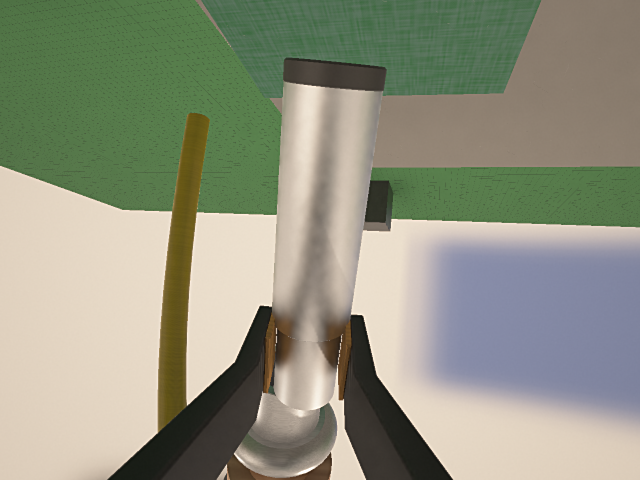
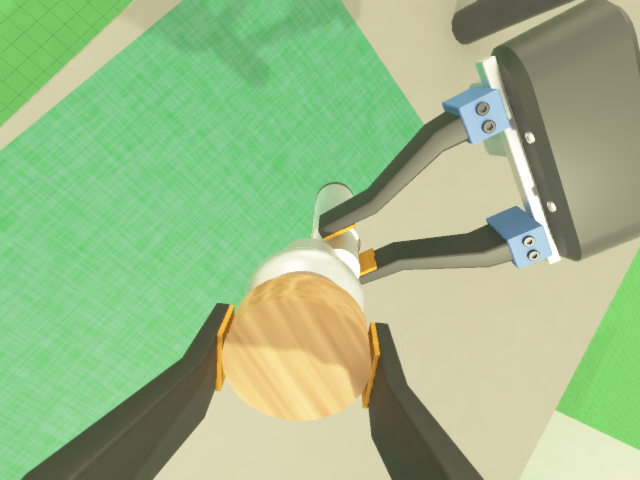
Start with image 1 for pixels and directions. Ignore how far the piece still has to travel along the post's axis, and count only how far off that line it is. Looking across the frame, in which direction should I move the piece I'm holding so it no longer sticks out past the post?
To the right.
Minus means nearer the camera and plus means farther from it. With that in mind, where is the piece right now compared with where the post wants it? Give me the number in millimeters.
+10.6 mm
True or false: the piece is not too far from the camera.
False
